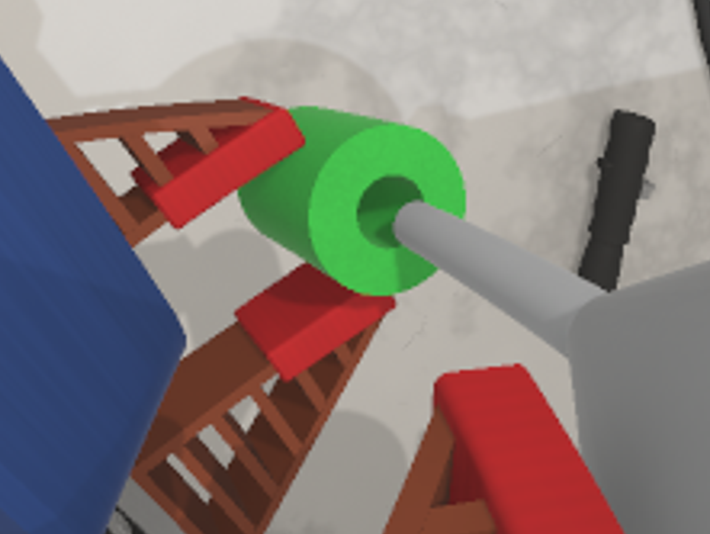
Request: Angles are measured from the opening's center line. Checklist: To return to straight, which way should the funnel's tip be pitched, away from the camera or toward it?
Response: The tip should be pitched 2° away from the camera.
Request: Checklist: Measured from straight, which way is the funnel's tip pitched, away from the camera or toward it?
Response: The tip is pitched 2° toward the camera.
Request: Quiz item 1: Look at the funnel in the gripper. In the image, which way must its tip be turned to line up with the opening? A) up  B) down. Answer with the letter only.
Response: B
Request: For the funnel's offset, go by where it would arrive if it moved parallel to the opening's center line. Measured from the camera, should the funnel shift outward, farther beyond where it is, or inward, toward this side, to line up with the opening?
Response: Inward
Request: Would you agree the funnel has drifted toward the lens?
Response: No
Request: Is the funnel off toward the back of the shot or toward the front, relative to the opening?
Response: Toward the back
